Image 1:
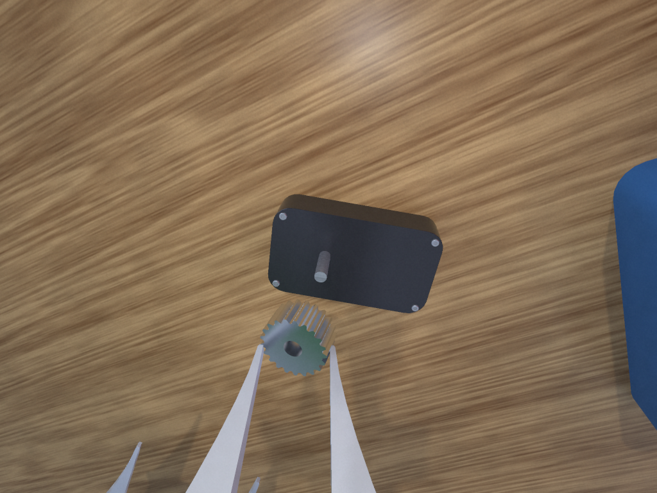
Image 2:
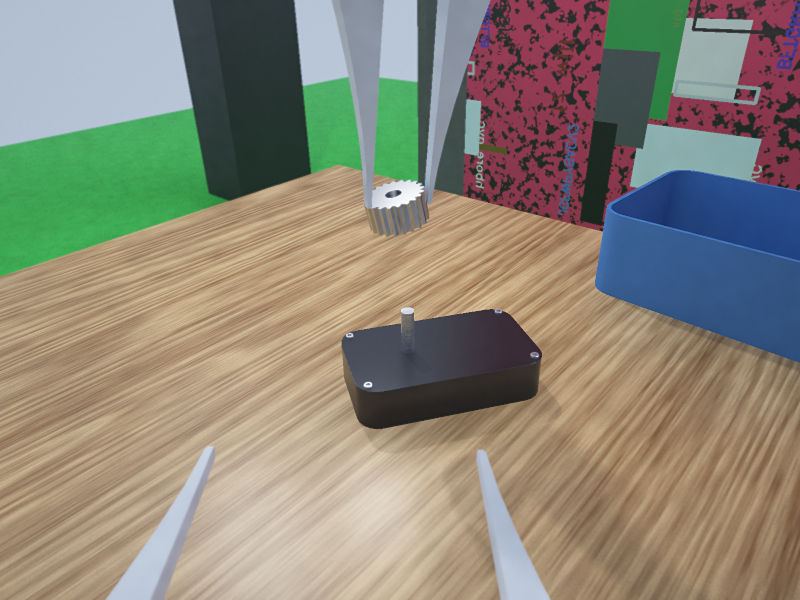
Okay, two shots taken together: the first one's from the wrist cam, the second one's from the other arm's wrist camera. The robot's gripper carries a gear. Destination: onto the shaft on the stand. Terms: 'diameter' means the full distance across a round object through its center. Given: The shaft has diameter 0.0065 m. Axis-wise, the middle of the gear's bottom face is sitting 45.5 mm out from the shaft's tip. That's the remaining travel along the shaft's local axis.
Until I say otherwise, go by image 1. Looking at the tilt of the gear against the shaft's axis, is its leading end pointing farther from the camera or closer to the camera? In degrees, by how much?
2 degrees closer
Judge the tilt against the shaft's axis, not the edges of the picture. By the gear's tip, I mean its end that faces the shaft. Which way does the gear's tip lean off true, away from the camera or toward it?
Toward
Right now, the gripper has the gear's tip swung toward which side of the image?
Right
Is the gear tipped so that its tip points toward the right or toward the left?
Its tip points toward the right.
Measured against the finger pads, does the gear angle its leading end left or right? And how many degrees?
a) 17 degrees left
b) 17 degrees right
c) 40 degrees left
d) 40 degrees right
b
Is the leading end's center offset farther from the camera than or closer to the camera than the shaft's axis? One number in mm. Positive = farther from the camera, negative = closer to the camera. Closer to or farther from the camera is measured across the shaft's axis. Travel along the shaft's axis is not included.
-3.1
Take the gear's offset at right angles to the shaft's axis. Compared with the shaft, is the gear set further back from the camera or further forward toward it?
Further forward
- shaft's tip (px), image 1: [320, 277]
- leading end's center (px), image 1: [304, 327]
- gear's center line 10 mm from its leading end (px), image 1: [296, 342]
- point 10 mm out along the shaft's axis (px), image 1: [318, 287]
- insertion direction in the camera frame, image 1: [0.09, -0.46, 0.88]
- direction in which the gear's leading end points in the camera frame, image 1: [0.29, -0.44, 0.85]
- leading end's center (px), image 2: [399, 221]
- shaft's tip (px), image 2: [407, 310]
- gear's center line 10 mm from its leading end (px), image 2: [395, 201]
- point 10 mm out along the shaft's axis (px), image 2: [407, 292]
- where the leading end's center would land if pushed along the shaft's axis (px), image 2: [401, 308]
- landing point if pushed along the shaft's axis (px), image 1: [317, 271]
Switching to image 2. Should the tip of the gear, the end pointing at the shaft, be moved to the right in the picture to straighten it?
No
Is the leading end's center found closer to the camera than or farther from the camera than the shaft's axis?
farther
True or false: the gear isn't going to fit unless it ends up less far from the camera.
True
